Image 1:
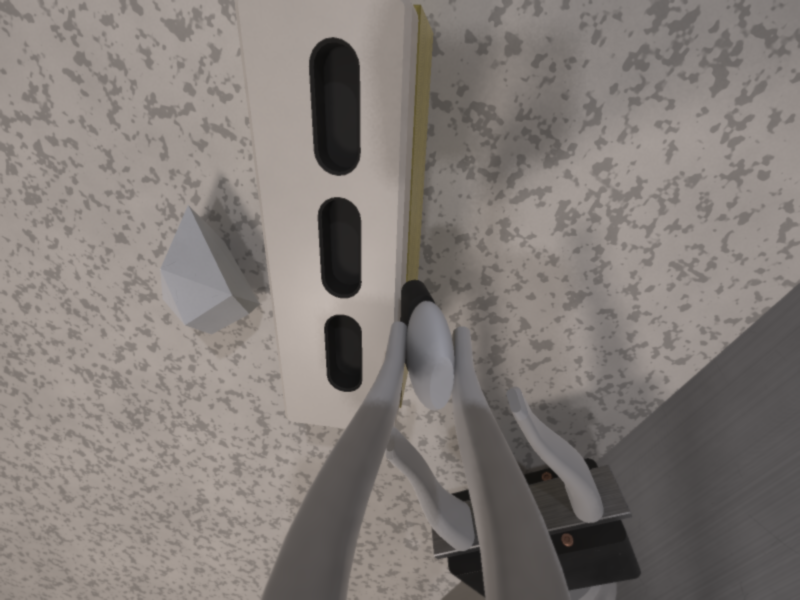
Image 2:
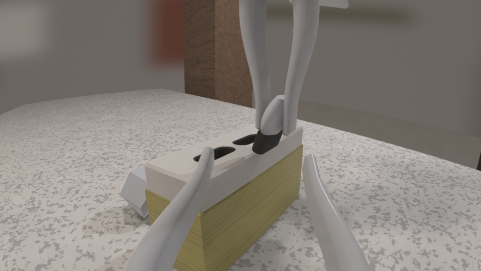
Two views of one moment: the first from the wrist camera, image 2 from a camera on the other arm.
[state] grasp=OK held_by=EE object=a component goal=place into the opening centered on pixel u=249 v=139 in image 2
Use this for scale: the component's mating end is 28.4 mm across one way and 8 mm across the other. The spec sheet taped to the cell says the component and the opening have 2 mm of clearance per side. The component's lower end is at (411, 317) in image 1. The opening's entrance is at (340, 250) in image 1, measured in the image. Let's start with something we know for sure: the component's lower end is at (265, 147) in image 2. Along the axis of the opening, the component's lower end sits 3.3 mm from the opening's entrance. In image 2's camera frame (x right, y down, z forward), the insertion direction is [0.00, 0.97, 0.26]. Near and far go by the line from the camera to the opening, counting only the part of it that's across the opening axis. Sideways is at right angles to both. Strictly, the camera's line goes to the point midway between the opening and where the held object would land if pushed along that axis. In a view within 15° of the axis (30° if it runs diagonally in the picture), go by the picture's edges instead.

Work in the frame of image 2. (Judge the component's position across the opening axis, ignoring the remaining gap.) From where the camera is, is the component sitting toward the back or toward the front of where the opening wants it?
front

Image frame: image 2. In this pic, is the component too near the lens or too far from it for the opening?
Too near

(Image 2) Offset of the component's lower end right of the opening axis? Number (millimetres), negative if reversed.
+11.3

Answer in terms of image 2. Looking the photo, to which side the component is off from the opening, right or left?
Right

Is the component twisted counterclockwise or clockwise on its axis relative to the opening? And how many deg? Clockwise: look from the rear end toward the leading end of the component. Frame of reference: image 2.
Counterclockwise, 1°

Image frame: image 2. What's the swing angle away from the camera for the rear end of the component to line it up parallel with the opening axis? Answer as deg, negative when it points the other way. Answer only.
+10

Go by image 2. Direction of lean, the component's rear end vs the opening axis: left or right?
Right
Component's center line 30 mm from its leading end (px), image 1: (436, 372)
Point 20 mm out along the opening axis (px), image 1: (320, 275)
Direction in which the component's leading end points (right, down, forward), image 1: [-0.20, -0.45, 0.87]
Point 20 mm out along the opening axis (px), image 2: (249, 113)
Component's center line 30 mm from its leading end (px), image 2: (281, 104)
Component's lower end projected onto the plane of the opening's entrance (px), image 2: (265, 152)
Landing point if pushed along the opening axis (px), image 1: (412, 312)
